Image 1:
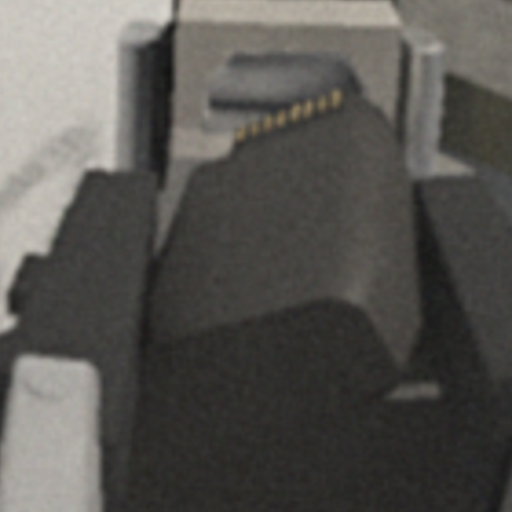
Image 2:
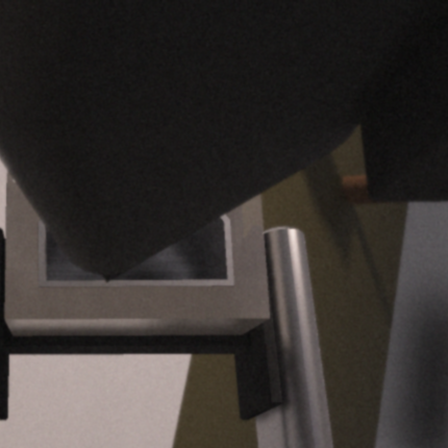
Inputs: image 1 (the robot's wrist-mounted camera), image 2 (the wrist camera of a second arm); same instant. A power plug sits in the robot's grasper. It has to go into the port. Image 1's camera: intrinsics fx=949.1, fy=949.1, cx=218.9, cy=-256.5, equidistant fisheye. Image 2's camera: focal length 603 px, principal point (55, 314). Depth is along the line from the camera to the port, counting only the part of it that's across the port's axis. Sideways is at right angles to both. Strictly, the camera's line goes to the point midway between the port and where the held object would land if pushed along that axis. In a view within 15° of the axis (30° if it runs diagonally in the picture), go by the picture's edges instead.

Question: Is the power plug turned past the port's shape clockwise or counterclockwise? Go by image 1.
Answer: counterclockwise

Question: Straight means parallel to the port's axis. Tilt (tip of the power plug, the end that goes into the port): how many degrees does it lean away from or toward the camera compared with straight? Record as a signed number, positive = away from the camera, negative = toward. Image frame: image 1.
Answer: -2°

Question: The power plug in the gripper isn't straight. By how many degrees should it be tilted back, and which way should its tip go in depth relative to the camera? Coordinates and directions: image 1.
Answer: 2°, tip away from the camera

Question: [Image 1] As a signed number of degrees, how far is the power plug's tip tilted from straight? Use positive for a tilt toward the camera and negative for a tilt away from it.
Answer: +2°

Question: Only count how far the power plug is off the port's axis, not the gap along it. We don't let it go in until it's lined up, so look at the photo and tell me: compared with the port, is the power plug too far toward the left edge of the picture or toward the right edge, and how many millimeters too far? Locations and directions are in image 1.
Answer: Toward the right edge, 2.2 mm

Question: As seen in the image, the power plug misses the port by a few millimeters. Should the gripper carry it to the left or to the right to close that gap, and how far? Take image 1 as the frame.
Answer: To the left, 2.2 mm

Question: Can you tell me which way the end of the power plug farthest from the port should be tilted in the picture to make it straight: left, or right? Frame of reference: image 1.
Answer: Right

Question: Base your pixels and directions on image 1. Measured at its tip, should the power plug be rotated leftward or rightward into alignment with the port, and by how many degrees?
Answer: Leftward, 9°

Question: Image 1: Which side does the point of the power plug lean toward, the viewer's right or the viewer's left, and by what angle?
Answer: The viewer's right, 9°
